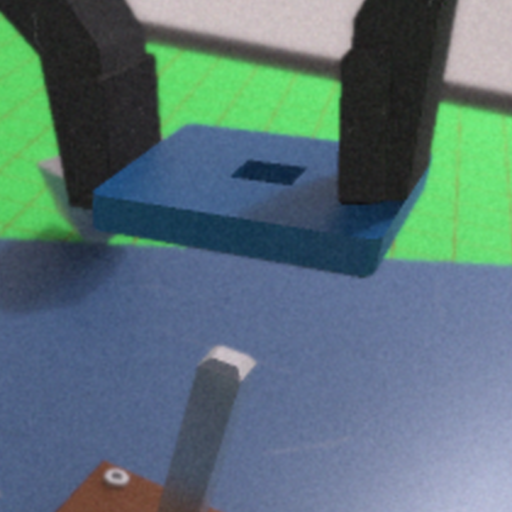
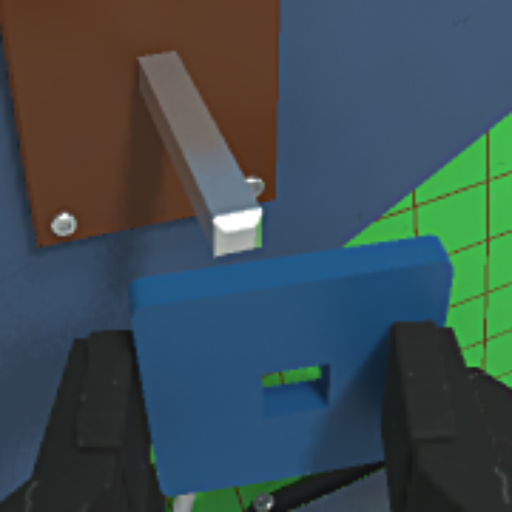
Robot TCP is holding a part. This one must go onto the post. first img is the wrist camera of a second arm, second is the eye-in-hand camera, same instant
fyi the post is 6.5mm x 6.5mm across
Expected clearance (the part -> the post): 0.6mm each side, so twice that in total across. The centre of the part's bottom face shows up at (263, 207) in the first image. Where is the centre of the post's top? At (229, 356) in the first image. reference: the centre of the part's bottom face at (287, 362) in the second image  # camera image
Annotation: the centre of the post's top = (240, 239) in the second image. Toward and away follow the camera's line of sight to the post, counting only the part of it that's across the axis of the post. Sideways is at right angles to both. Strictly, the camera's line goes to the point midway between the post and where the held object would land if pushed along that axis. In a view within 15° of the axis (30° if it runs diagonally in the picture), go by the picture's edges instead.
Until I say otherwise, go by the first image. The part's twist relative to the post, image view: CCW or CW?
CCW
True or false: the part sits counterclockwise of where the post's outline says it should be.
True.
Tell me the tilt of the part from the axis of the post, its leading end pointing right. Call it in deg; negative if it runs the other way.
+8
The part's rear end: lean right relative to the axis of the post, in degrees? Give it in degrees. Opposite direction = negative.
-8
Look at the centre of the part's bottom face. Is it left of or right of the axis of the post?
Left
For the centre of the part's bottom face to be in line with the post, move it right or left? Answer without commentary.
Right
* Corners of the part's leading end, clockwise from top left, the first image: (87, 230), (183, 154), (426, 186), (371, 280)
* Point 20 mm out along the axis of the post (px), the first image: (269, 223)
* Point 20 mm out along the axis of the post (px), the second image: (292, 345)
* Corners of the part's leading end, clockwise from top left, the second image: (125, 277), (441, 231), (413, 425), (157, 469)
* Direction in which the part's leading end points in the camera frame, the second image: [-0.15, -0.64, 0.75]
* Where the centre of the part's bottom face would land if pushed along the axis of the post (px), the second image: (231, 244)
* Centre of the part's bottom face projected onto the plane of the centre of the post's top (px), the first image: (220, 354)
